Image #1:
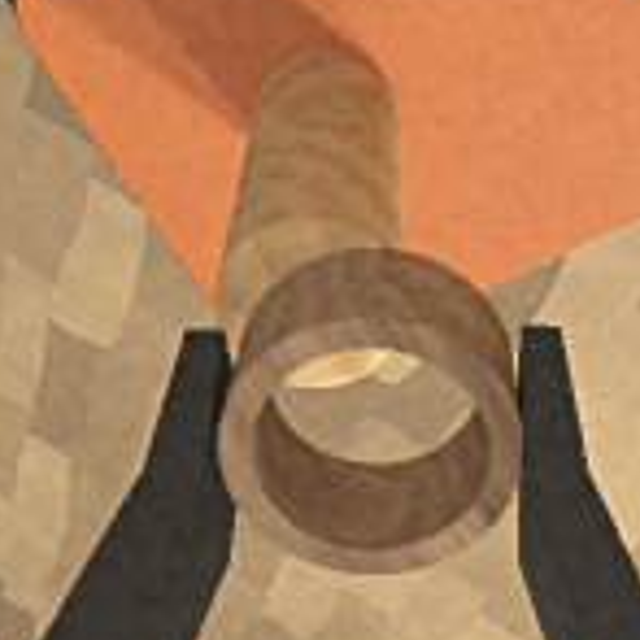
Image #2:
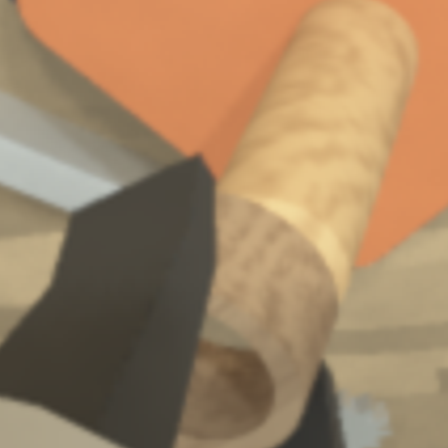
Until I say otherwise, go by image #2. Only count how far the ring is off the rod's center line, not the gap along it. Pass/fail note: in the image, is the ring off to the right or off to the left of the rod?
Off to the left

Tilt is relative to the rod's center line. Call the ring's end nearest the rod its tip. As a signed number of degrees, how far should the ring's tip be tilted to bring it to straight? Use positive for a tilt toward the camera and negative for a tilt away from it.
-2.7°

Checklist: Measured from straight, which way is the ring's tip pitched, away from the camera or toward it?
The tip is pitched 2.7° toward the camera.

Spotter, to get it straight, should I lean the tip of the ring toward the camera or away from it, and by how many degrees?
Away from the camera, 2.7°

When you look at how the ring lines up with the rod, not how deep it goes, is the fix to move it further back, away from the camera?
Yes

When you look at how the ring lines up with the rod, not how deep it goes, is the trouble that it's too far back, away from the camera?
No

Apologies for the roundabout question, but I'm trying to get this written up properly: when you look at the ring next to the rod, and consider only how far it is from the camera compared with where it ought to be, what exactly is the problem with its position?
It's too close to the camera
